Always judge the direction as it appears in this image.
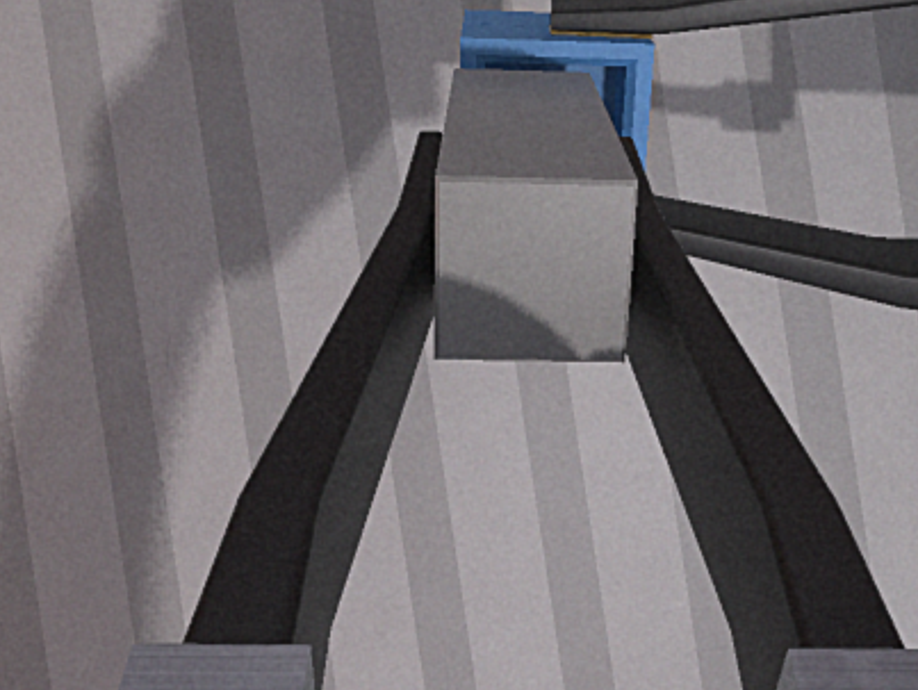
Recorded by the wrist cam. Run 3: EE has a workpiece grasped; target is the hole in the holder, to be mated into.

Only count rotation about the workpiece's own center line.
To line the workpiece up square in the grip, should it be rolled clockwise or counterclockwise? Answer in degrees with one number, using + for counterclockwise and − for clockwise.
-0.2
